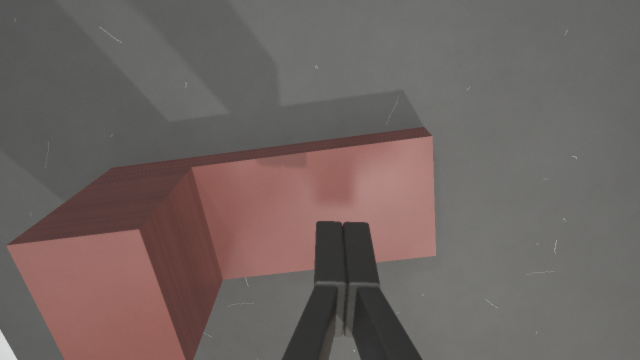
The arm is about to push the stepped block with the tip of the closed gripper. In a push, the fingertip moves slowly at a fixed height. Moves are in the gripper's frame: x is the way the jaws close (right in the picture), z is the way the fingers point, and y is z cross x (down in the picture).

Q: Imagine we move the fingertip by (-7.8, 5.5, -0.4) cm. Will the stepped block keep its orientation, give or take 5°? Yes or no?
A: No

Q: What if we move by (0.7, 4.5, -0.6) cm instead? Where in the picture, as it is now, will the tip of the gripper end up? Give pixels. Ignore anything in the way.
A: (351, 343)

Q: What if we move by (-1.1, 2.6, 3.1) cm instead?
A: (311, 250)

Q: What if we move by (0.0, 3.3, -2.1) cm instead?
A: (337, 355)

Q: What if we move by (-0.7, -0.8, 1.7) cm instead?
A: (321, 203)

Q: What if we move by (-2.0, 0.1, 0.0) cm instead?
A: (288, 246)

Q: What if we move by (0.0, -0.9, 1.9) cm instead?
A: (340, 199)
